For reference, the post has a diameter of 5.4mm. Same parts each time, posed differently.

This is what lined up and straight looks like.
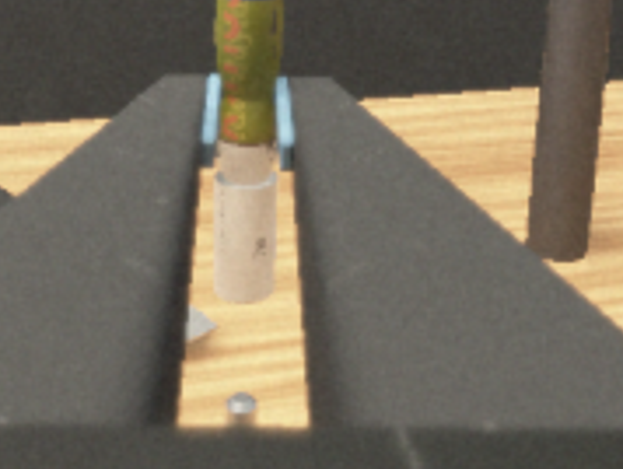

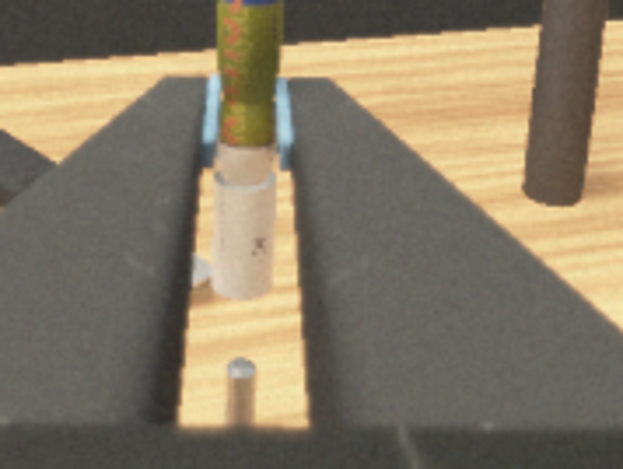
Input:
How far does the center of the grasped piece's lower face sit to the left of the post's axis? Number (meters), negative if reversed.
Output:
0.0001

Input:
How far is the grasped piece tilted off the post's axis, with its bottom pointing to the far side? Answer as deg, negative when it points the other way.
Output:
-1

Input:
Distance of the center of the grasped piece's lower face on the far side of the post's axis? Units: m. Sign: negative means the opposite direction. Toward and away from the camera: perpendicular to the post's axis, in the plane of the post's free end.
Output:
-0.0028

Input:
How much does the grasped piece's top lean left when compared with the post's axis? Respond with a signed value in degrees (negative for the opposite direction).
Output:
0

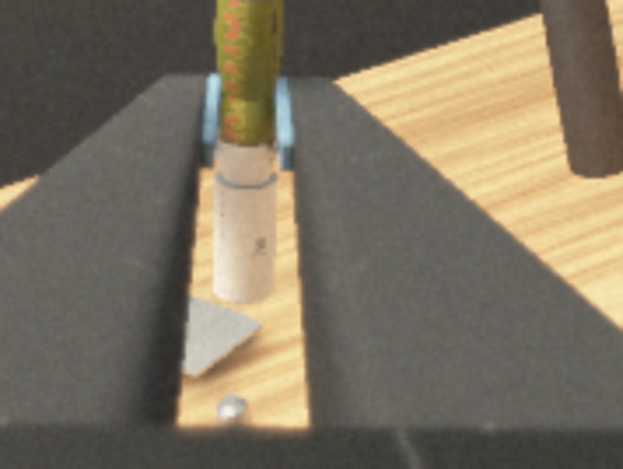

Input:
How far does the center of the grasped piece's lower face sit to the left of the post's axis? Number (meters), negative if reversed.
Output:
-0.0070

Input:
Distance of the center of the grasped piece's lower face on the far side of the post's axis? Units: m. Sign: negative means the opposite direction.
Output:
0.0047

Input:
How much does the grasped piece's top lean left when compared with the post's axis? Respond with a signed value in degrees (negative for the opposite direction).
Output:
-15

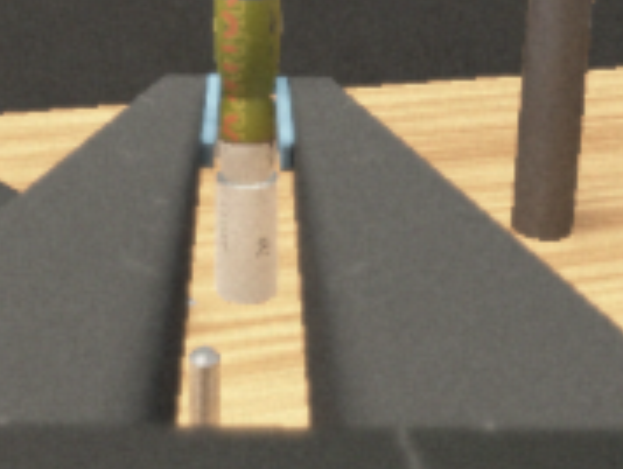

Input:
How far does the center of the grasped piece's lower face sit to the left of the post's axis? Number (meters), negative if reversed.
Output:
-0.0069

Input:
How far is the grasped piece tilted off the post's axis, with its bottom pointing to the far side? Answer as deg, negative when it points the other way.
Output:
-1

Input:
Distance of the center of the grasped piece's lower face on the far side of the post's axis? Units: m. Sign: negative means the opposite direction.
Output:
-0.0015

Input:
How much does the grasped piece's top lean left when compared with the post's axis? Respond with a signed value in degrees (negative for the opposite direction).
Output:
1

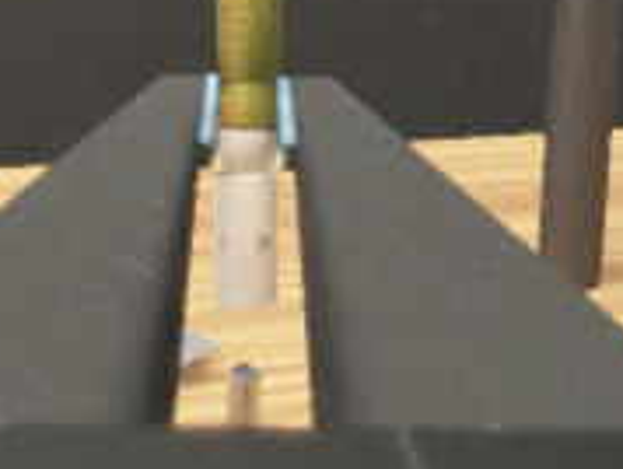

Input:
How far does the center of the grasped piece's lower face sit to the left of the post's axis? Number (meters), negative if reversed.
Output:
0.0000

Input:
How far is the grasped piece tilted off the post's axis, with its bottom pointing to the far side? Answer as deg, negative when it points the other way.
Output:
-11

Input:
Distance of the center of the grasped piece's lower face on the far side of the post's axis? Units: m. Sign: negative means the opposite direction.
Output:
-0.0017

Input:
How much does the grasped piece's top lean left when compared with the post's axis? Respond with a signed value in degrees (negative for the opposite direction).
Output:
0

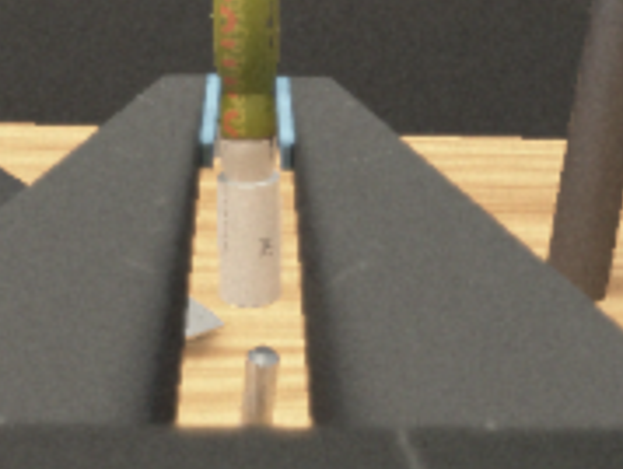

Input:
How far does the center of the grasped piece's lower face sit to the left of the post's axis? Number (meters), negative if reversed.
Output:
0.0032

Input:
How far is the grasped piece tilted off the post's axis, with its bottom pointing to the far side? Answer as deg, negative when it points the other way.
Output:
-1

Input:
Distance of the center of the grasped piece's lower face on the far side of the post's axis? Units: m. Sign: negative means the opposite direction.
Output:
0.0018

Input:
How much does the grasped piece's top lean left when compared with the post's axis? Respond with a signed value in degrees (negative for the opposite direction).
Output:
7
